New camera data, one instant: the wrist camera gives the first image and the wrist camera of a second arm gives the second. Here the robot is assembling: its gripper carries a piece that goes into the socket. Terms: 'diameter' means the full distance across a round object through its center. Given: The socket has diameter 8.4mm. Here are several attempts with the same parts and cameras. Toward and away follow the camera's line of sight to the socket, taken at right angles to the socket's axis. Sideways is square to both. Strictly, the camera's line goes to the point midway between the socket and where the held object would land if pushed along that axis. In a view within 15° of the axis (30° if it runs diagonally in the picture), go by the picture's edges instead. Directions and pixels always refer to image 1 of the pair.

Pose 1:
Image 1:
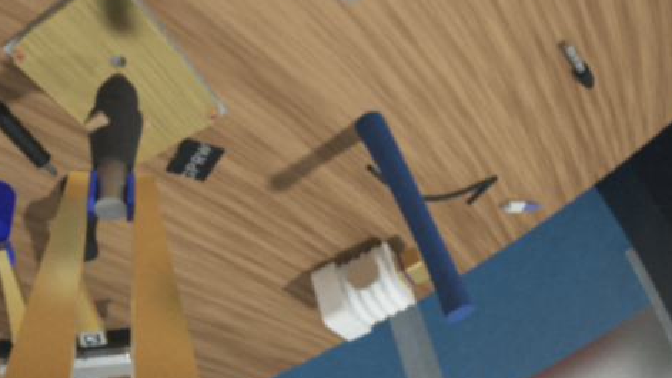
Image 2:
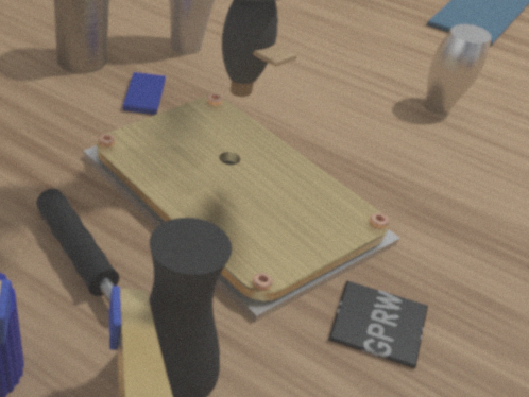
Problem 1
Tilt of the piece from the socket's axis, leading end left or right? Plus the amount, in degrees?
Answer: Right, 2.1°

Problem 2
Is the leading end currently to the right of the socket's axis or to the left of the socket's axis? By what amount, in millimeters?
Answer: 0 mm

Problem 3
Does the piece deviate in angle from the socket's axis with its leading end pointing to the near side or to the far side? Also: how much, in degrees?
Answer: Far side, 4.0°

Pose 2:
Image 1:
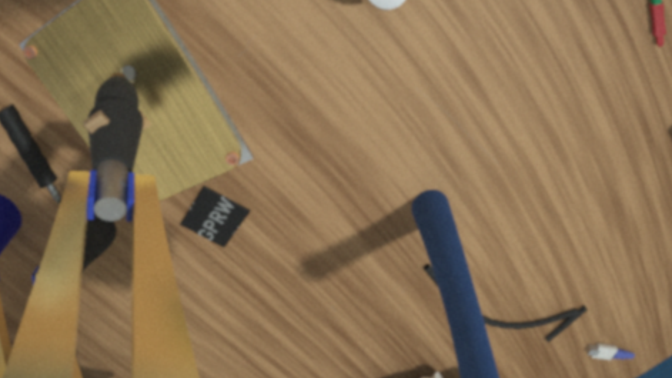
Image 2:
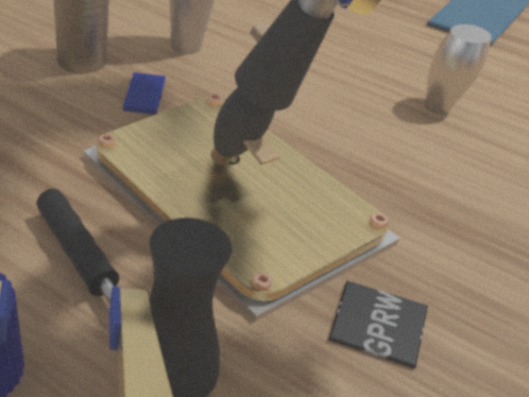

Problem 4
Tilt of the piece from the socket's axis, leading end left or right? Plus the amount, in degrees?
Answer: Left, 15.7°

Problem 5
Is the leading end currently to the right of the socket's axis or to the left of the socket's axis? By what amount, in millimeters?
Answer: Left, 4 mm

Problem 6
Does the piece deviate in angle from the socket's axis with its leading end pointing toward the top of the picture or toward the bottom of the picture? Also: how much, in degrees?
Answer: Up, 9.4°

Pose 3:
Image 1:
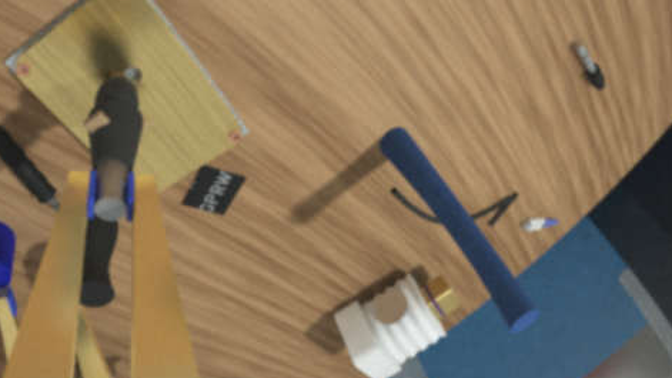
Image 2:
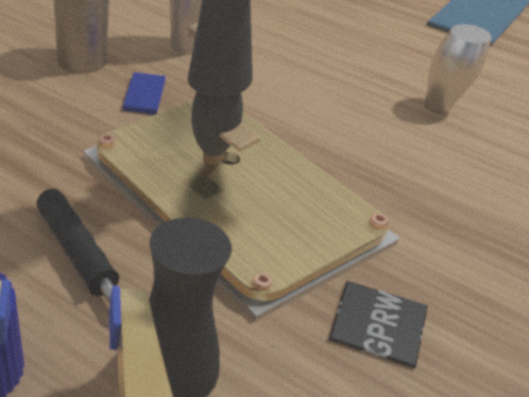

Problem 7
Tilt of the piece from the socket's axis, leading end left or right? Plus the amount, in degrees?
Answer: Right, 5.5°

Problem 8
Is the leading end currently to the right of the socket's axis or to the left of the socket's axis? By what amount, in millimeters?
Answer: Left, 7 mm

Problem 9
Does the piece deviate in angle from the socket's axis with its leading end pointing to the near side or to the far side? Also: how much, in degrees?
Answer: Near side, 3.5°

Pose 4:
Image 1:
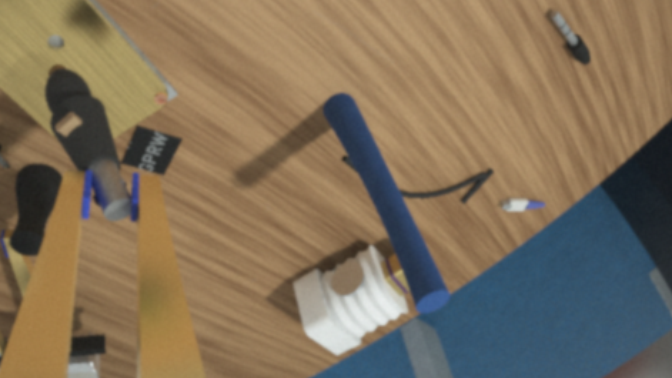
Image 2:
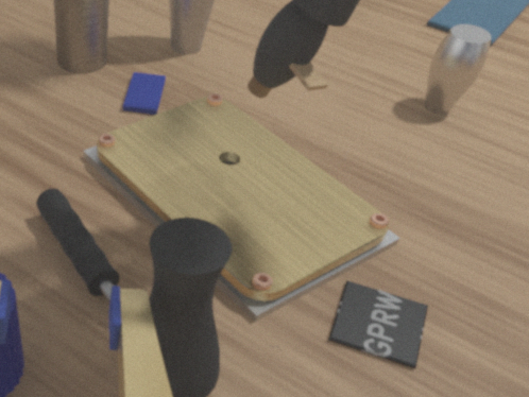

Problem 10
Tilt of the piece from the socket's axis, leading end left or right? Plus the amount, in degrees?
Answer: Left, 21.2°

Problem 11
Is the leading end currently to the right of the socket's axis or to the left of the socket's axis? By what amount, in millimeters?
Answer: Right, 5 mm

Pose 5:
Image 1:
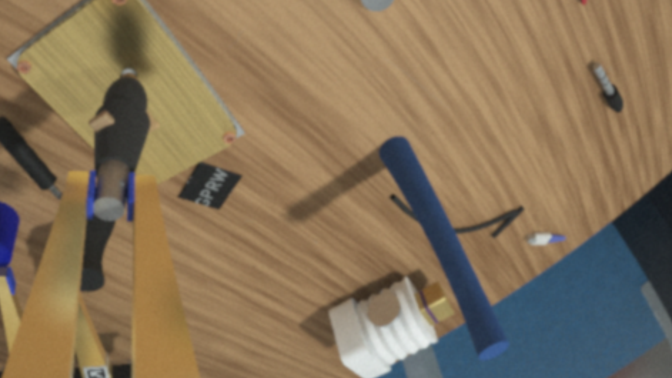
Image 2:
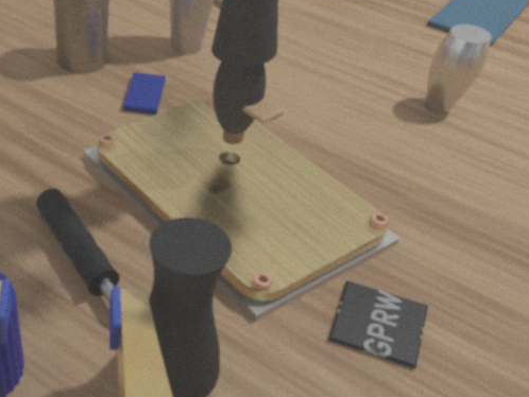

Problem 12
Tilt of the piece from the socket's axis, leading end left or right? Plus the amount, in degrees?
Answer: Right, 3.7°

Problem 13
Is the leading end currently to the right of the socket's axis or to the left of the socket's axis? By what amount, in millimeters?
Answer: 0 mm

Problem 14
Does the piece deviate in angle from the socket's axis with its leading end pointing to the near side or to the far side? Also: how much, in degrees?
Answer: 0.0°
